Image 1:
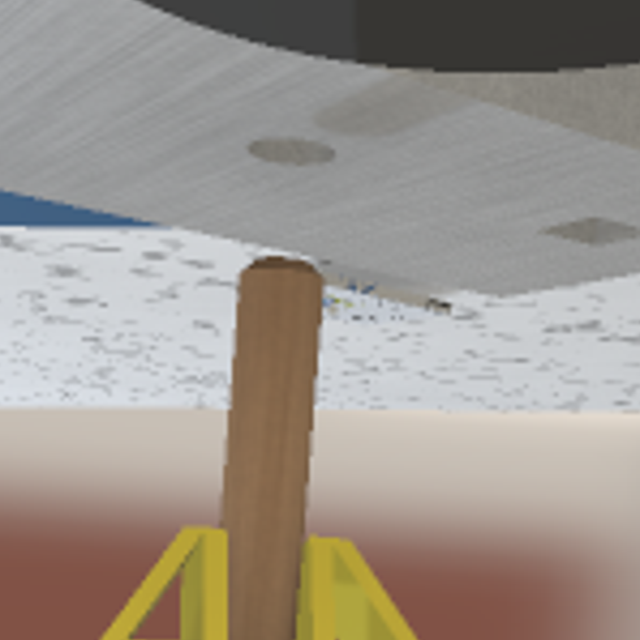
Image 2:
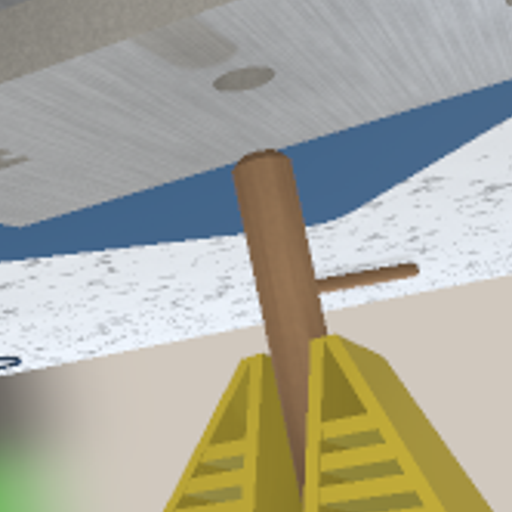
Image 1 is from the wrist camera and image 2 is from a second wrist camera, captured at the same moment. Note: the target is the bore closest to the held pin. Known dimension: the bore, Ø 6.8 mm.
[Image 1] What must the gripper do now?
It's lined up and straight, so slide it straight in.
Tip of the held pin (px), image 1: [283, 262]
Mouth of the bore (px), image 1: [291, 152]
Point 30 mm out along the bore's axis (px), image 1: [260, 546]
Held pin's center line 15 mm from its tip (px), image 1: [267, 460]
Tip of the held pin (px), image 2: [259, 156]
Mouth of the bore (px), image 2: [244, 79]
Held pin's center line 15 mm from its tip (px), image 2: [288, 294]
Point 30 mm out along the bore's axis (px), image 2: [302, 355]
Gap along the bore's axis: 8 mm
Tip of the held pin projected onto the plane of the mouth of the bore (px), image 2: [243, 79]
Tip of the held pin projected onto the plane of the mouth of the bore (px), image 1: [292, 151]
